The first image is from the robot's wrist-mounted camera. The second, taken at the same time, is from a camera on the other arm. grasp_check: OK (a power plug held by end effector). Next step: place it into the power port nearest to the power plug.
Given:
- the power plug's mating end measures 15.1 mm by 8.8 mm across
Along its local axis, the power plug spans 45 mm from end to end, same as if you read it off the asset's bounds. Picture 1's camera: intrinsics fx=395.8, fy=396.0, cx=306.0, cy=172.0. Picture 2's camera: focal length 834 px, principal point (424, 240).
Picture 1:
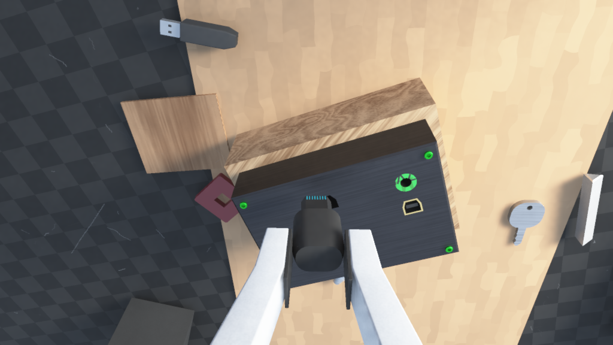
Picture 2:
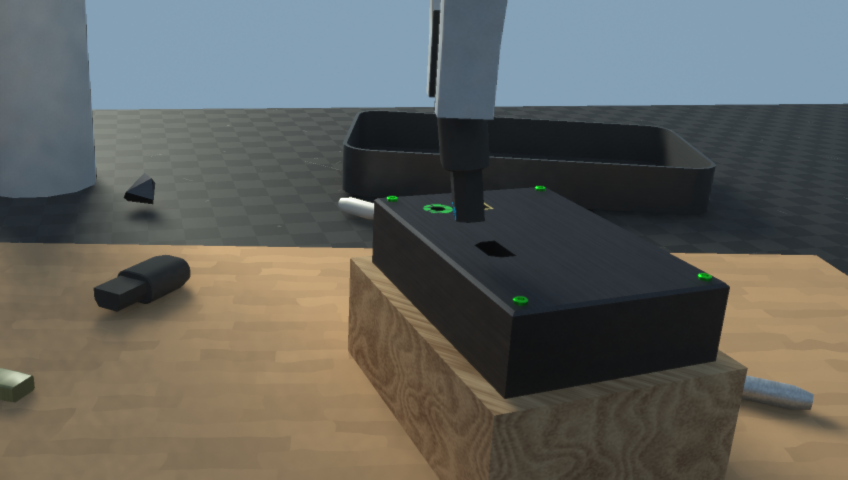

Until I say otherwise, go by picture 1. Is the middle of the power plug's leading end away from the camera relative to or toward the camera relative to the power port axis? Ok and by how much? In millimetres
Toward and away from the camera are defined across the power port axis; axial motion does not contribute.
9.9 mm toward
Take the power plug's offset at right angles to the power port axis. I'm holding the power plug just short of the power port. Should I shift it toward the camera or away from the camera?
I should shift it away from the camera.
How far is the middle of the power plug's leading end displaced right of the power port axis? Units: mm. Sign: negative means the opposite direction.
-3.7
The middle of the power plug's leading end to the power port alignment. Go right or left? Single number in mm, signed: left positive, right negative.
-3.7
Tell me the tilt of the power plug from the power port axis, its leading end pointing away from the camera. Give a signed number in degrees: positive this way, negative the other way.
7.4
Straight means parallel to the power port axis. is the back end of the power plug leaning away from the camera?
no
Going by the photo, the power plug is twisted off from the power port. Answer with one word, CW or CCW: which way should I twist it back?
CCW
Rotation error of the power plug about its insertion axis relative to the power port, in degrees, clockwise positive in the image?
+19.2
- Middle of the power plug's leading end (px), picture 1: (316, 203)
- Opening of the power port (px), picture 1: (323, 204)
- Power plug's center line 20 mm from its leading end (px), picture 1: (317, 224)
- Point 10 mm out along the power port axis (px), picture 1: (323, 215)
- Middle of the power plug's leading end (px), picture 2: (468, 216)
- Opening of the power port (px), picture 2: (493, 249)
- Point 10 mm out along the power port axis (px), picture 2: (495, 220)
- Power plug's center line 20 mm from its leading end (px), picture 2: (464, 155)
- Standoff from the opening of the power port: 12.4 mm
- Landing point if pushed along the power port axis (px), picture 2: (465, 252)
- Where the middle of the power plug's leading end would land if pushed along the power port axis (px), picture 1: (316, 189)
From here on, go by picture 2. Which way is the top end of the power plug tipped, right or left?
It's tipped left.
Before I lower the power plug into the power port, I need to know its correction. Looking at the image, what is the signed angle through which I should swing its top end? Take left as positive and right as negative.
-7.6°
